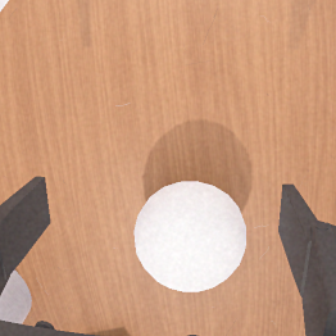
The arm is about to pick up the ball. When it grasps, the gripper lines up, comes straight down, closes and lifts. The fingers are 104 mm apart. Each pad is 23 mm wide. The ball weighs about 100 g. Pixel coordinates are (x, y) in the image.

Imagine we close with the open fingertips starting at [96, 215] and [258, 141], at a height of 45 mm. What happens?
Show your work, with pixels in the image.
Way in: clear.
The fingers overlap it by 7 mm from their tips.
They only catch its edge, so the first finger pushes it aside.
Answer: A finger catches its edge, and pushes it aside.
